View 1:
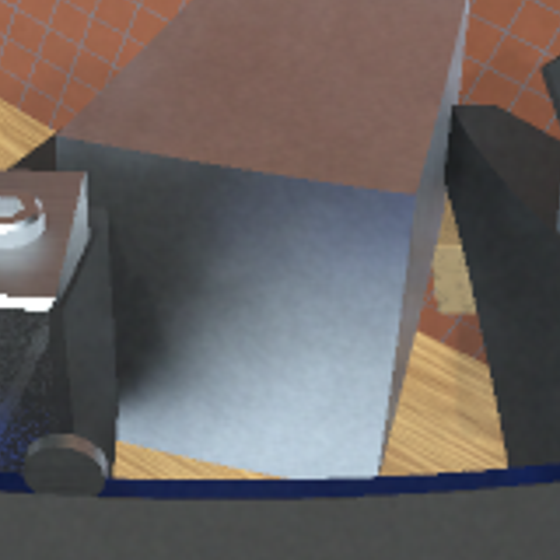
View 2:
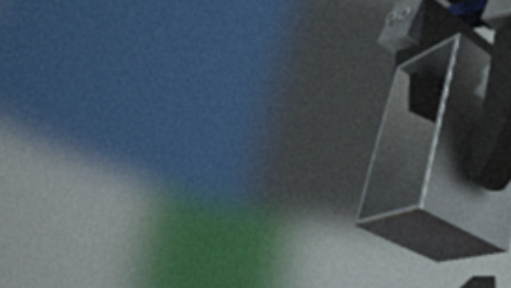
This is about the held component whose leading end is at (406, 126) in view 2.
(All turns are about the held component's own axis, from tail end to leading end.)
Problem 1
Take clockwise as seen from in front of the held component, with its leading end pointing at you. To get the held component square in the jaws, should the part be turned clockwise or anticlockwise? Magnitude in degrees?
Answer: clockwise, 16.1 degrees

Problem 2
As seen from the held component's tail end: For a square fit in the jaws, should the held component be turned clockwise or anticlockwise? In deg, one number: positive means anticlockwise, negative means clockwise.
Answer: 16.1

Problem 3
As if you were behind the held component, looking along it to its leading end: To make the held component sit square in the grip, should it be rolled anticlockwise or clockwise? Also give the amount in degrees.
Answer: anticlockwise, 16.1 degrees

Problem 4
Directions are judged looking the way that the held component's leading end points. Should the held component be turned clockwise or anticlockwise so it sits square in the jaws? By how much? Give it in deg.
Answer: anticlockwise, 16.1 degrees
